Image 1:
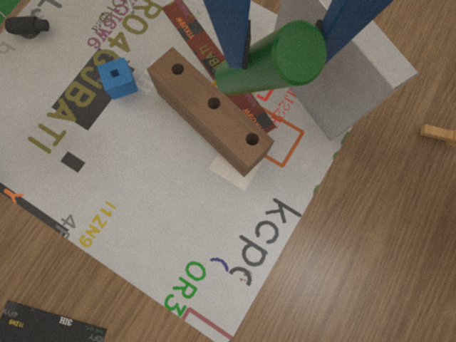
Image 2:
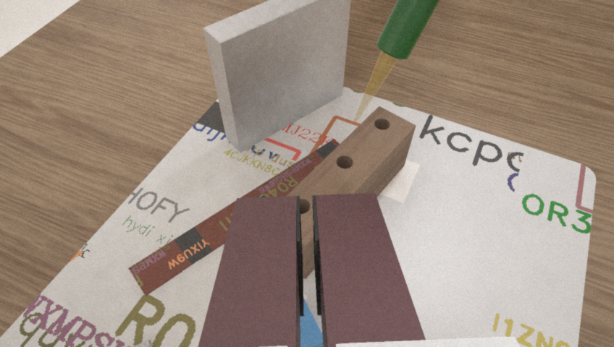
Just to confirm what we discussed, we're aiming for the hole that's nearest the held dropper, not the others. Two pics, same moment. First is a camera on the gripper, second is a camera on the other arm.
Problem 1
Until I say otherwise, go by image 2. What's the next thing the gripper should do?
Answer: Swing the held dropper's top 19° left and 22° closer to the camera, pivoting on its leading end. Shift the held dropper 3.2 mm left and 1.0 mm closer to the camera. Then push it straight in.
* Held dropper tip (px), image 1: [212, 84]
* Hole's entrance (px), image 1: [214, 103]
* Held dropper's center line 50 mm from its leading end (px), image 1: [236, 75]
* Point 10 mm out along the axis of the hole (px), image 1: [213, 97]
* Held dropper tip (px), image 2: [355, 120]
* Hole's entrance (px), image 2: [344, 162]
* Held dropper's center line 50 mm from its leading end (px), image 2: [400, 34]
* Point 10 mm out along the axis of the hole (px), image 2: [345, 151]
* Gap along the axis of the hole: 34.7 mm
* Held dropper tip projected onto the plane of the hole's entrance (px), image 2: [350, 161]
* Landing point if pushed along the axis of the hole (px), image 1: [214, 107]

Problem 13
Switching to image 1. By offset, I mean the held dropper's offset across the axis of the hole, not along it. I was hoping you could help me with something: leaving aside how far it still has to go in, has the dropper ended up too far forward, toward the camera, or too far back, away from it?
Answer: forward

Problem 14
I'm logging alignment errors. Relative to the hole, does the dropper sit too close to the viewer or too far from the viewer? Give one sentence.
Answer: It sits too close to the viewer.
